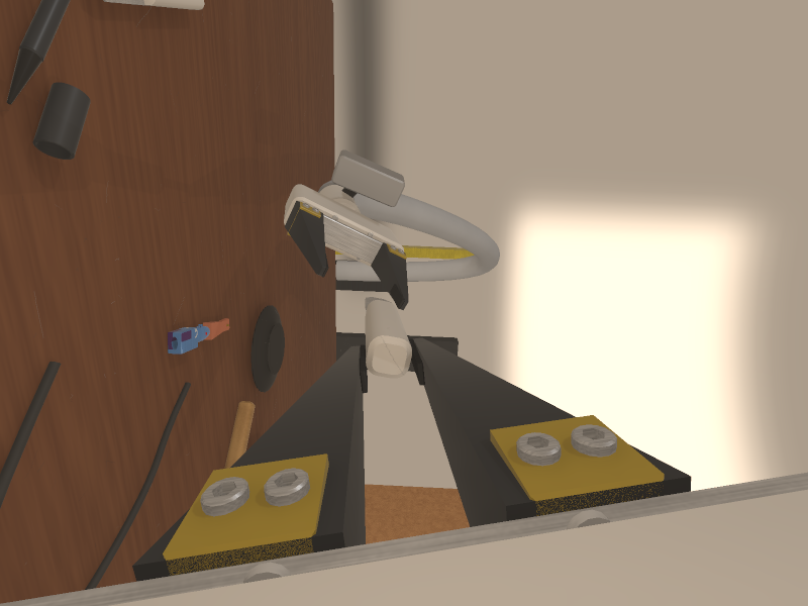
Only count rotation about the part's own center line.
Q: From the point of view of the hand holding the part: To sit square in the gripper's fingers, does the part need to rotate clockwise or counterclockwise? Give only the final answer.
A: counterclockwise
